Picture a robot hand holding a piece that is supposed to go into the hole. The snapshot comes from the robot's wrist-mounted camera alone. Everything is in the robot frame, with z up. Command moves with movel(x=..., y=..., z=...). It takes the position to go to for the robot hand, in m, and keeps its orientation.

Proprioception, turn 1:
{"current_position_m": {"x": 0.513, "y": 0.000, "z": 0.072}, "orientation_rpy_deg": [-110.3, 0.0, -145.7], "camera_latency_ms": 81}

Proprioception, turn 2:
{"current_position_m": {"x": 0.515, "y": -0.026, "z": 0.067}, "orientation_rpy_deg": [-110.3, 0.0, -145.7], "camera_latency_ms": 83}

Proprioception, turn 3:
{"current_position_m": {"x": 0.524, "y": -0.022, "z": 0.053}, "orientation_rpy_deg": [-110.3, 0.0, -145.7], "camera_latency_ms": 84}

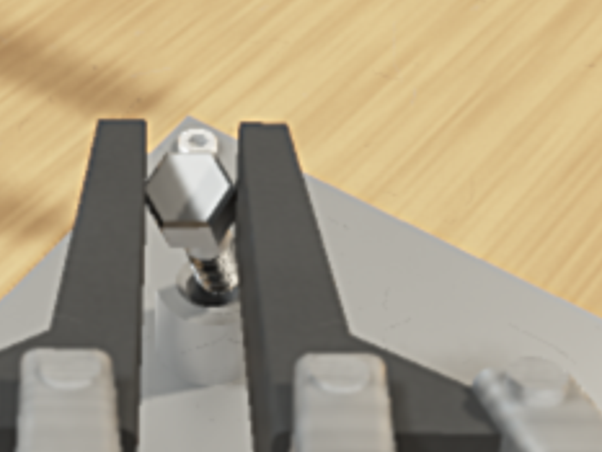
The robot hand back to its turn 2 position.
movel(x=0.515, y=-0.026, z=0.067)

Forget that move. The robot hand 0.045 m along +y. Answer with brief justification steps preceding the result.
Now at {"x": 0.524, "y": -0.022, "z": 0.053}
Move by {"x": 0.000, "y": 0.045, "z": 0.000}
x: 0.524 + 0.000 = 0.524
y: -0.022 + 0.045 = 0.023
z: 0.053 + 0.000 = 0.053
Final answer: movel(x=0.524, y=0.023, z=0.053)
